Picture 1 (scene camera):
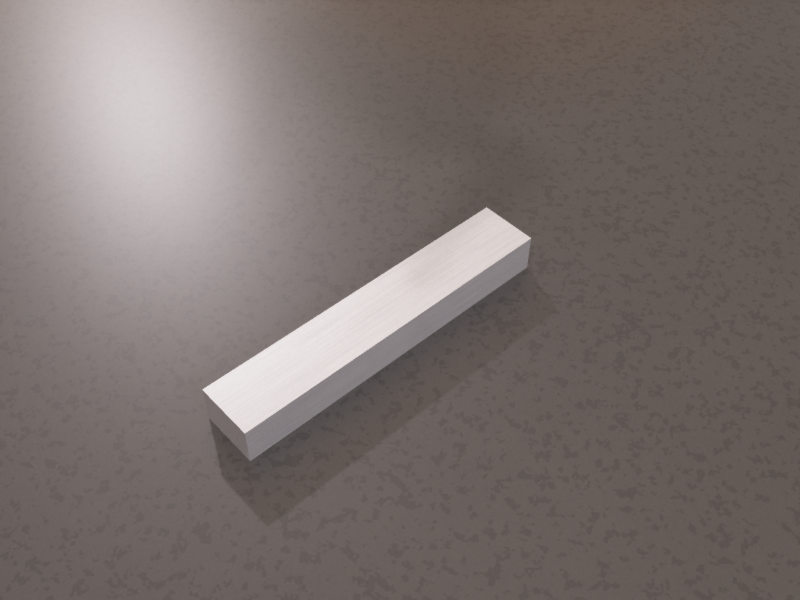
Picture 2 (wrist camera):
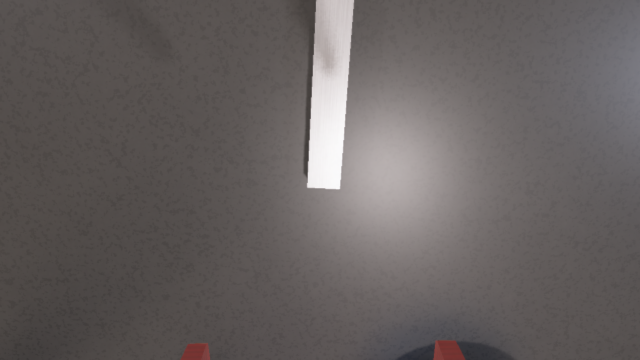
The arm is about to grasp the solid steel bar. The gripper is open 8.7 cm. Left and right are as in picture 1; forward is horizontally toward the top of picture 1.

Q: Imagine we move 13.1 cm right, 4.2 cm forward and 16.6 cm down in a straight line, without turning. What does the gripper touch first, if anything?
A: Nothing
